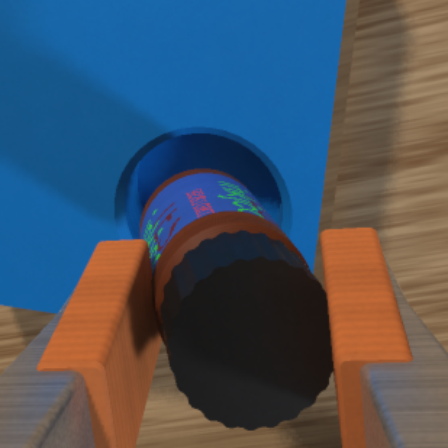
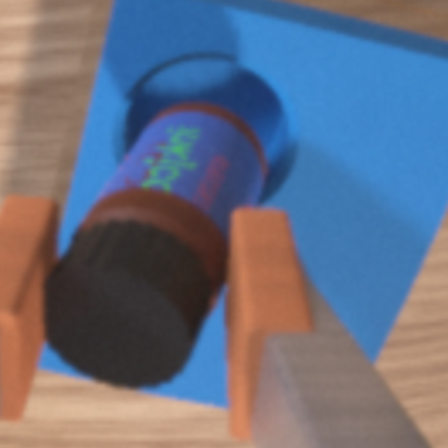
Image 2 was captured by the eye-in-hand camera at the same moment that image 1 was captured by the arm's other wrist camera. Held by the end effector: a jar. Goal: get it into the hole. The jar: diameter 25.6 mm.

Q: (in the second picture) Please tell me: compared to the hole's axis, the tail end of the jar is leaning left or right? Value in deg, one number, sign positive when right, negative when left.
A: -15

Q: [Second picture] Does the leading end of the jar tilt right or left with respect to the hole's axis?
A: Right

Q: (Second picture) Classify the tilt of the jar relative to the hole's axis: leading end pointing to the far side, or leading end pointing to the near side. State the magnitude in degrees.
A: Near side, 4 degrees

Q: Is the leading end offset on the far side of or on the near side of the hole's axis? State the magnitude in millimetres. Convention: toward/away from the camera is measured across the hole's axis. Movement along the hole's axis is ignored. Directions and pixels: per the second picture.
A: Near side, 0.1 mm
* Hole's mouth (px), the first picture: (201, 213)
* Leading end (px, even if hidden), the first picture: (199, 227)
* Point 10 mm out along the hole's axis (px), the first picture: (196, 232)
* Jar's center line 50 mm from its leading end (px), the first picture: (250, 332)
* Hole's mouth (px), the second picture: (206, 141)
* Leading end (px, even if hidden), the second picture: (205, 156)
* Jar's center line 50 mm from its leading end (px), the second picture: (119, 315)
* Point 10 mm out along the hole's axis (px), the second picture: (207, 162)
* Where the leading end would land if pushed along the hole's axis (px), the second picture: (204, 141)
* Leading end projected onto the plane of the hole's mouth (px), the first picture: (203, 213)
